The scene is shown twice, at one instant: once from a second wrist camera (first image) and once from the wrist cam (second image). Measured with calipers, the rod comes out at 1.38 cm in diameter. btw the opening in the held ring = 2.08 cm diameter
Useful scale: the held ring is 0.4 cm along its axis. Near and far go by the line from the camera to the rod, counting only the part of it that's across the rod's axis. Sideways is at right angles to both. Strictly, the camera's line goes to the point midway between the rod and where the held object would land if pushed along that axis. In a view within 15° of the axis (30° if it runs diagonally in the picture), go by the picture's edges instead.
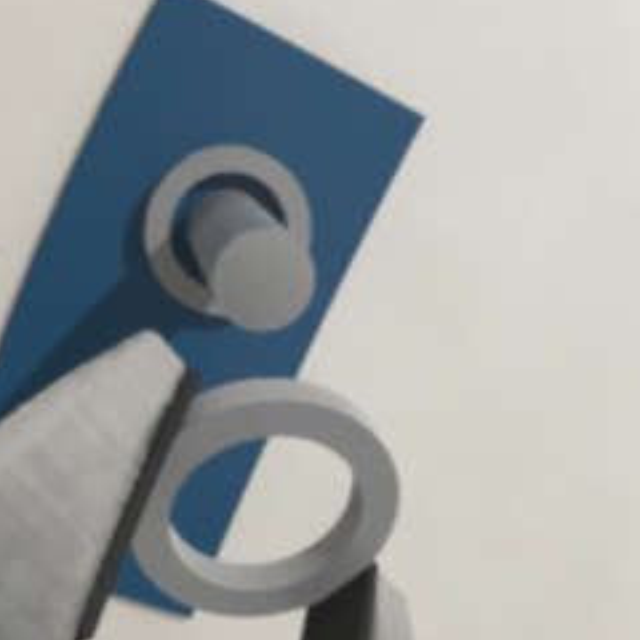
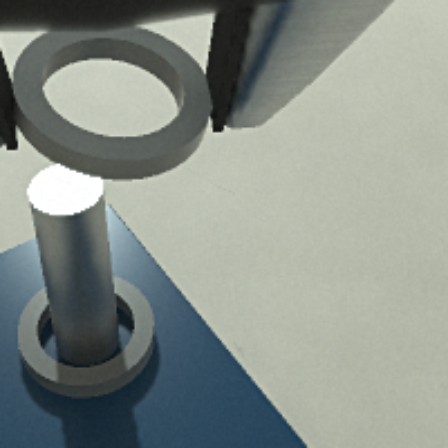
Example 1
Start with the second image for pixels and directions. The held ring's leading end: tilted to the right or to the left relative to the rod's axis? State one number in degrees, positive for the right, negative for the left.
-11

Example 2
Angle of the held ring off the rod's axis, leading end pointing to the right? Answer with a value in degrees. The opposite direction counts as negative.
-11

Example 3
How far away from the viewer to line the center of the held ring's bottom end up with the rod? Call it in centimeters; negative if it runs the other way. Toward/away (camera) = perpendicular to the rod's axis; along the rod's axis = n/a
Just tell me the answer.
1.52

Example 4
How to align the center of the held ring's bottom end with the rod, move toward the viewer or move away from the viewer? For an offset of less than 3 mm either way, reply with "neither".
away

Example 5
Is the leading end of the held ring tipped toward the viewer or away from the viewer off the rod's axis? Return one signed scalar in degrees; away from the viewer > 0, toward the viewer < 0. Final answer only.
9

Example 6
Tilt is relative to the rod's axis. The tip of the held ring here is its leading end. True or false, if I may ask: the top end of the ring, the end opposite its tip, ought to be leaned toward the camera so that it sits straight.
False
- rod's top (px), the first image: [264, 280]
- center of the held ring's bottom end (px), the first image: [259, 492]
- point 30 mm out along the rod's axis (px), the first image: [310, 342]
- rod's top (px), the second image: [65, 188]
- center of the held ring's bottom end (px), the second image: [109, 105]
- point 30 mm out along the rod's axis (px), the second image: [45, 51]
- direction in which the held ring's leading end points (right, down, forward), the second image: [-0.14, 0.72, 0.68]
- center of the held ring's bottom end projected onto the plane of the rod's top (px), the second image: [122, 242]
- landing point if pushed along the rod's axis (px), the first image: [225, 404]
